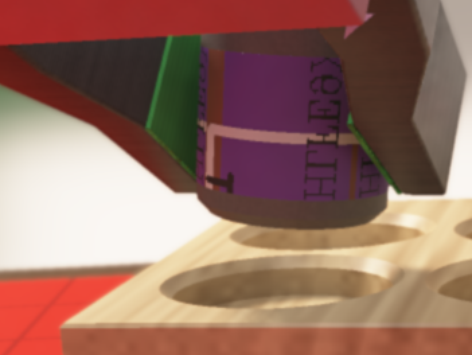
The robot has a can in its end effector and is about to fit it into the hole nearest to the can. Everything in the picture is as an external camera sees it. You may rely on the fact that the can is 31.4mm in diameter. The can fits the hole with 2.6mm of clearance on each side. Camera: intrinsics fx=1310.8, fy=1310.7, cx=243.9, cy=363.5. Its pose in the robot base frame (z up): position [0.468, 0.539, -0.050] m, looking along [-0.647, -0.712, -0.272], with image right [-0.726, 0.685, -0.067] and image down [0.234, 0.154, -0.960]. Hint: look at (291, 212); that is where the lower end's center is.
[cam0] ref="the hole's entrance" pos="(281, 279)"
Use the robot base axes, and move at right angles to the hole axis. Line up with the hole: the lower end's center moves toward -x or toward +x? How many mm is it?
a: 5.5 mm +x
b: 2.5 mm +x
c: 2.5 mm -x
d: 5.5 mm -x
b
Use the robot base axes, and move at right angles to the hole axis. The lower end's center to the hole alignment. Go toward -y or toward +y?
-y
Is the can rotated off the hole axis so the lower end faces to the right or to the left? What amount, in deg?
left, 6°
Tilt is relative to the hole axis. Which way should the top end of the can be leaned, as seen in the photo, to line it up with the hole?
Left
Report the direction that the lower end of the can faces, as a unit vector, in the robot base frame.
[0.06, -0.09, -0.99]
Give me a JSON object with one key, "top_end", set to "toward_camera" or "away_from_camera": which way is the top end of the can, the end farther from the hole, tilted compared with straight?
{"top_end": "toward_camera"}
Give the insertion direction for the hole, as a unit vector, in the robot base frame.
[0.00, 0.00, -1.00]
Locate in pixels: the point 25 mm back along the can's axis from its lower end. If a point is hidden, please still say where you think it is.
(299, 56)
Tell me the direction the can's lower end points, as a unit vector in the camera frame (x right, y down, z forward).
[-0.04, 0.95, 0.30]
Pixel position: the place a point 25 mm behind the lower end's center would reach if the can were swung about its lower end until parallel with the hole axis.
(282, 56)
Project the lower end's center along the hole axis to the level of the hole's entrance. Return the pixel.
(294, 276)
